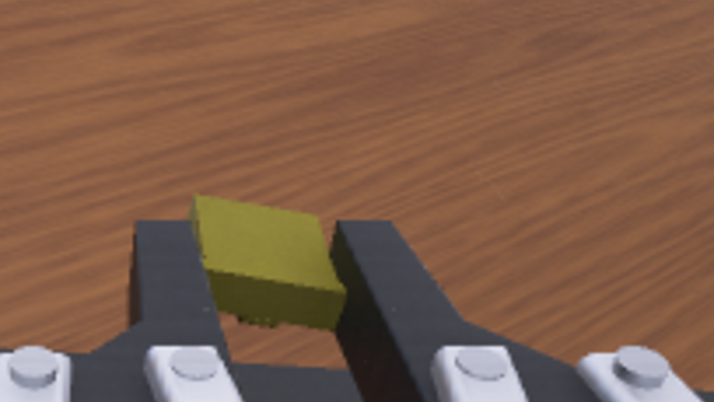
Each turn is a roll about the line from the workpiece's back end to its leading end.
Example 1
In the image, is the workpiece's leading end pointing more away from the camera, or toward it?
Away
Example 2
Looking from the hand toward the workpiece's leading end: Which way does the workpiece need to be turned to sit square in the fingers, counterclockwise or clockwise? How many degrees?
Counterclockwise, 8.4°
